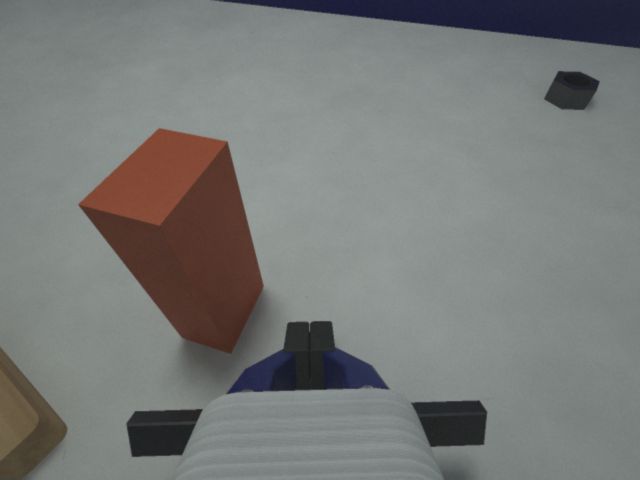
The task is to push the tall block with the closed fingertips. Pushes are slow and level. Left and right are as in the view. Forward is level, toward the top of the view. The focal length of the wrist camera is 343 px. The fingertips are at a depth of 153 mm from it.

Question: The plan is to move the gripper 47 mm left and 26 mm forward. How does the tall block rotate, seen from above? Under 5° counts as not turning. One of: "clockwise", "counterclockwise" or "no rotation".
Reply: counterclockwise
